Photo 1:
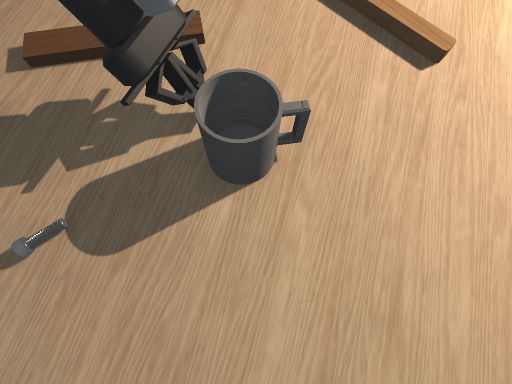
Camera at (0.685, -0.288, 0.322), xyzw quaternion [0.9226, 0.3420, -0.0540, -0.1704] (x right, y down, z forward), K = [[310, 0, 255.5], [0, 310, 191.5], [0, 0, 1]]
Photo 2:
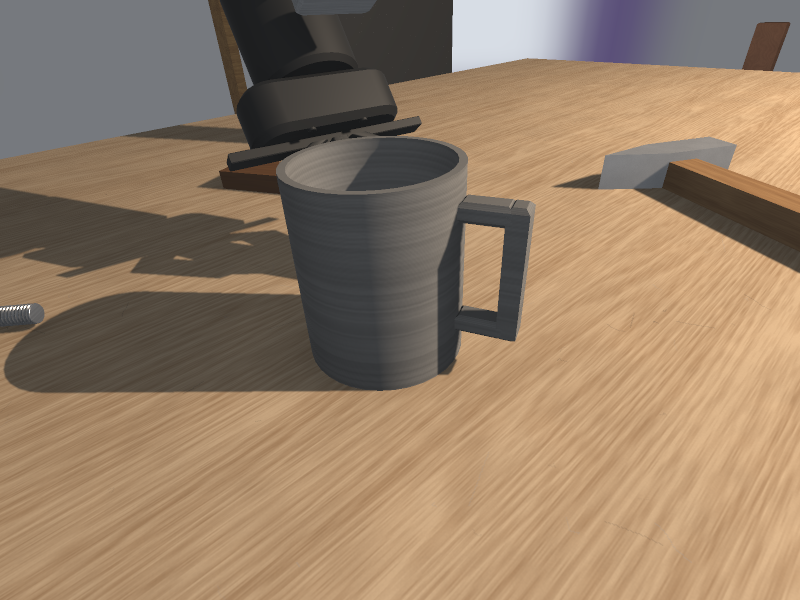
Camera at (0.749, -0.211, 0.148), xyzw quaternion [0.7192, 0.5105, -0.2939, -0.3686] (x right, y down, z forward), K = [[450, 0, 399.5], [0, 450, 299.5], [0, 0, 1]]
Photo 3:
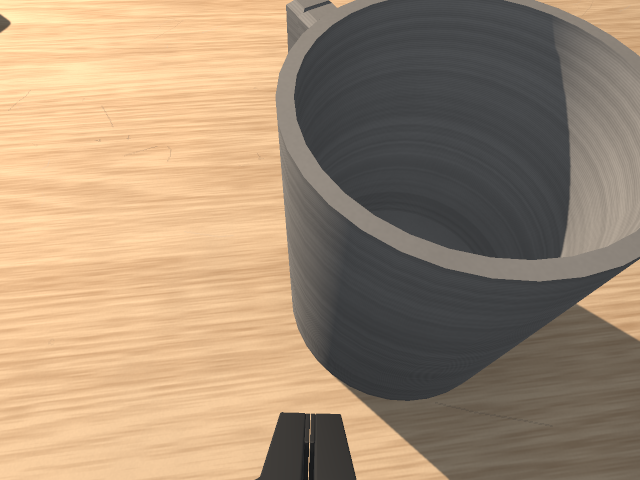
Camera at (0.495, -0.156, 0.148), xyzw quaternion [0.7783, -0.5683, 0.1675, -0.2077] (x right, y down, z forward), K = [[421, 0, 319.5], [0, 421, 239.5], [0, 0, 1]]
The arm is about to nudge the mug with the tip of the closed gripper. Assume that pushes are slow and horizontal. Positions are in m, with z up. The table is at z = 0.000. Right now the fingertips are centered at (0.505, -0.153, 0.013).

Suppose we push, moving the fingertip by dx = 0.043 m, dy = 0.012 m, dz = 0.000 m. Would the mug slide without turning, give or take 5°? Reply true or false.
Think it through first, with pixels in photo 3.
The push goes from (309, 447) to (316, 302).
In photo 3, it goes mostly up.
The center of mass is at (405, 224). Projected to the push's height, it's at (390, 264).
The push's line passes left of the center of mass.
Pushing up, left of the center of mass, turns it clockwise.
Answer: false
